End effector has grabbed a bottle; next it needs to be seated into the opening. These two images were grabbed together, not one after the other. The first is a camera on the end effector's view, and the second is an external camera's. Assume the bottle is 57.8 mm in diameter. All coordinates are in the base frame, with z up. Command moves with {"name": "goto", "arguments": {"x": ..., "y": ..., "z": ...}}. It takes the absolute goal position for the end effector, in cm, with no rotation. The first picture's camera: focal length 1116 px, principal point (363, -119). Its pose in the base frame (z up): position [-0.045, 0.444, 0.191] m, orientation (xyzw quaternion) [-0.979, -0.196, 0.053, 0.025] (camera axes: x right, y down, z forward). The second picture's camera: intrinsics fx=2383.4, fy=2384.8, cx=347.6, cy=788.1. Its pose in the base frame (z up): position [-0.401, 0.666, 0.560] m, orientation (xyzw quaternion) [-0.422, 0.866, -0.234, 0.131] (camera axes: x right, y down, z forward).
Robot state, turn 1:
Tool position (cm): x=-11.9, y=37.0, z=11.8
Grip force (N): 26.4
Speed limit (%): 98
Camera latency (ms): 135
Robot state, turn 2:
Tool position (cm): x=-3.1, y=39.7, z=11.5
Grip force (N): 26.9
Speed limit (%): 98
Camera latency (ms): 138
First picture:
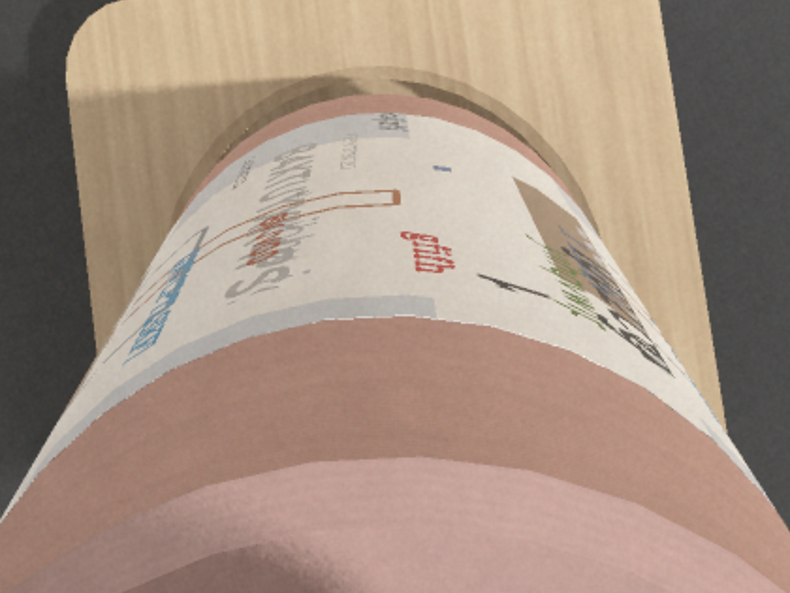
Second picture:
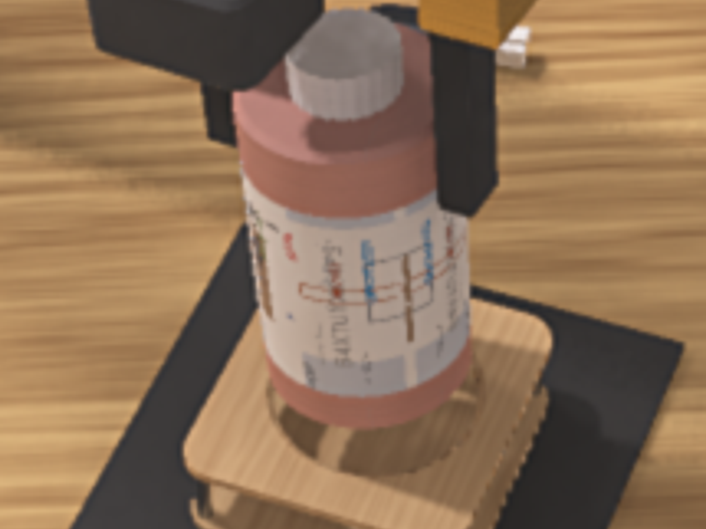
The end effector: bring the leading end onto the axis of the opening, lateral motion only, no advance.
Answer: {"name": "goto", "arguments": {"x": -3.2, "y": 39.6, "z": 11.5}}
